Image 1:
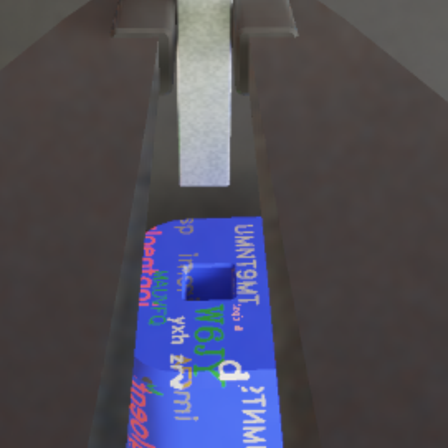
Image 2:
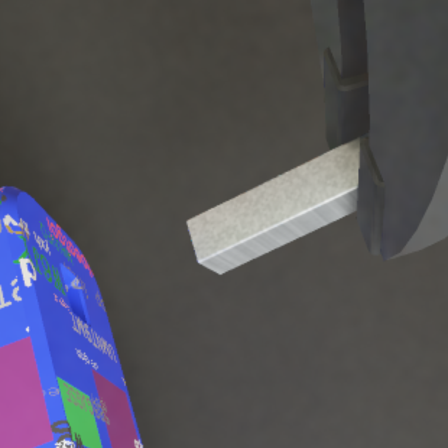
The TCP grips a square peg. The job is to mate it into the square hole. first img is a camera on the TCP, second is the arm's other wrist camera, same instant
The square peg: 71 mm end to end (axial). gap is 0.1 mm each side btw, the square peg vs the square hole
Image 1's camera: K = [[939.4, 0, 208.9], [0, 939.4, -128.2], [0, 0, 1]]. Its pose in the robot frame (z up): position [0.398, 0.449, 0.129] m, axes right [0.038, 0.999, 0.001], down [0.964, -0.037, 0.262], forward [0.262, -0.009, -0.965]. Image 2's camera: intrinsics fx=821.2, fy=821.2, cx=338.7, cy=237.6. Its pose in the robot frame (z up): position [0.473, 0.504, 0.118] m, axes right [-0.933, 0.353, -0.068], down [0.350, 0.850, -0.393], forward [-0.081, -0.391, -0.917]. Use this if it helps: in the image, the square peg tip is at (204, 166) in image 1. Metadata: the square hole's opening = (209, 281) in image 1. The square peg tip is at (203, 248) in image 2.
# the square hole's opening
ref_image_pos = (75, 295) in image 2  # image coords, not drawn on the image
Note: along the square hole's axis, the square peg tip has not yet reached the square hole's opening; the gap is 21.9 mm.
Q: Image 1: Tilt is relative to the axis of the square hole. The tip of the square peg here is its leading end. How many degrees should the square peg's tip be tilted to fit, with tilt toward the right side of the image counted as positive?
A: 1.7°

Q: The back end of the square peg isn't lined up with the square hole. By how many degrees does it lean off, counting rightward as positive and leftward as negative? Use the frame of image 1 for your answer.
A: +1.7°

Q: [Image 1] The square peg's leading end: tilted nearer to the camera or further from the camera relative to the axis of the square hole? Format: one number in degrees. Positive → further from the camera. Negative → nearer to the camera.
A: 16.1
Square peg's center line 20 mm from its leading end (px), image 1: (204, 75)
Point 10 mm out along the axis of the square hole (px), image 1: (206, 230)
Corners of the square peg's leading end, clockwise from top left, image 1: (180, 147), (228, 147), (229, 186), (179, 186)
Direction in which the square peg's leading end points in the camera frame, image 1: [0.00, 0.85, 0.52]
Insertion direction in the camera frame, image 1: [0.04, 0.96, 0.26]
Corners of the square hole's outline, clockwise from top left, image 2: (60, 264), (79, 282), (90, 325), (72, 309)
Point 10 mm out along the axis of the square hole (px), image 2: (134, 273)
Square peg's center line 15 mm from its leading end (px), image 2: (283, 209)
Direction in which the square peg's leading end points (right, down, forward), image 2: [-0.89, 0.41, 0.19]
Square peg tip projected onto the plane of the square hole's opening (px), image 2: (75, 295)
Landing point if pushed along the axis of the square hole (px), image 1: (209, 281)

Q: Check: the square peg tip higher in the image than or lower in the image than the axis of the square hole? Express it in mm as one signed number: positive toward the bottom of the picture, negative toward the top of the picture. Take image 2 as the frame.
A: 0
